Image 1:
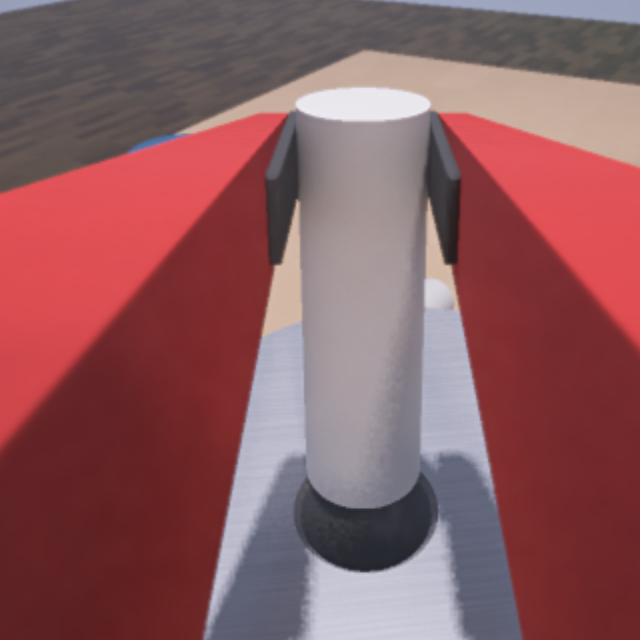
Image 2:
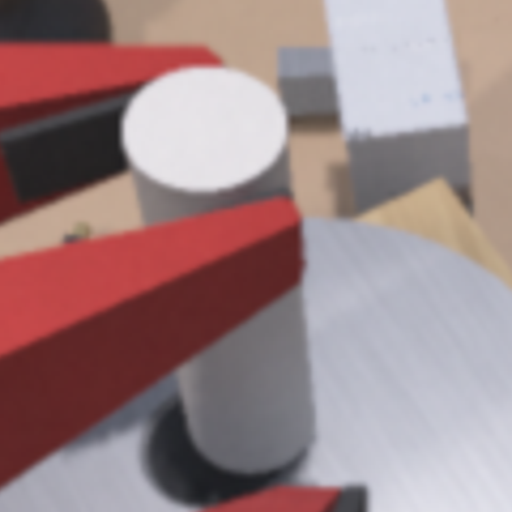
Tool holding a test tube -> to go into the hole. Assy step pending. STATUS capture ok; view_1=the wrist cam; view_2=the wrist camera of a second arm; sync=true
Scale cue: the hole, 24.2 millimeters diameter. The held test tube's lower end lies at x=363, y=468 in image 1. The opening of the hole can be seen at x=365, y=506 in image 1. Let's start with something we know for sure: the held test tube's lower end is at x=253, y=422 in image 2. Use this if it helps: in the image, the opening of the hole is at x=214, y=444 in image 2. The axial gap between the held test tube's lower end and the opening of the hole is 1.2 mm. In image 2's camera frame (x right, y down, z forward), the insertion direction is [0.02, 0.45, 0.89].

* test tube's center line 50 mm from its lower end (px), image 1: x=363, y=231
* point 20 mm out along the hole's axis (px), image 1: x=365, y=420
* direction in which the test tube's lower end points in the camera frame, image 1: [0.00, 0.95, 0.30]
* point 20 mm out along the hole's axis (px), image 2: x=192, y=381
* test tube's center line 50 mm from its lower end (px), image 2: x=223, y=237
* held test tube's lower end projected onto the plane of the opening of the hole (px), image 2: x=254, y=425
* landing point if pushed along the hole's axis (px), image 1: x=363, y=473

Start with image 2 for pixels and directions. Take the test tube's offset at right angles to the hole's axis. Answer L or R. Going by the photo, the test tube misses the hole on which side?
R

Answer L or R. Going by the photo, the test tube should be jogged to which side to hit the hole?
L

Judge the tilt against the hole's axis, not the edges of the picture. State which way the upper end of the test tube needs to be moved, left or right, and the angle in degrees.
Left, 4.1 degrees

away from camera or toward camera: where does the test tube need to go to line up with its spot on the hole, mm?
toward camera, 1.2 mm

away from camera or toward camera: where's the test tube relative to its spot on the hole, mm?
away from camera, 1.2 mm

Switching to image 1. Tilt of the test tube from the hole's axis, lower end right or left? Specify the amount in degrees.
left, 0.5°
